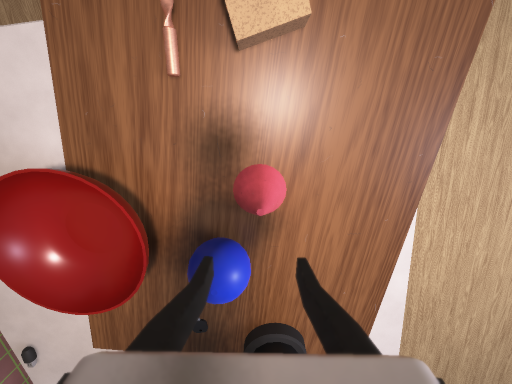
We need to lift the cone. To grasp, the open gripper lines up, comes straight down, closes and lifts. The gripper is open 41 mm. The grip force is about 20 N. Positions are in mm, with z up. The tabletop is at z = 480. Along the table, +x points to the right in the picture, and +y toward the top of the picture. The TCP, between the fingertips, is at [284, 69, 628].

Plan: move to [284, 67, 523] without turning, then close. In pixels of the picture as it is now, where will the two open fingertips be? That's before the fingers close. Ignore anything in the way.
[234, 198] and [277, 199]

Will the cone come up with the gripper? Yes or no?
Yes

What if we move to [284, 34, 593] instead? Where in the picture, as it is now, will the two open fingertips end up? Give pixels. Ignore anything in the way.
[225, 276] and [284, 277]

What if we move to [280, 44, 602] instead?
[218, 273] and [281, 274]

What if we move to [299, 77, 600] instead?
[246, 225] and [314, 226]
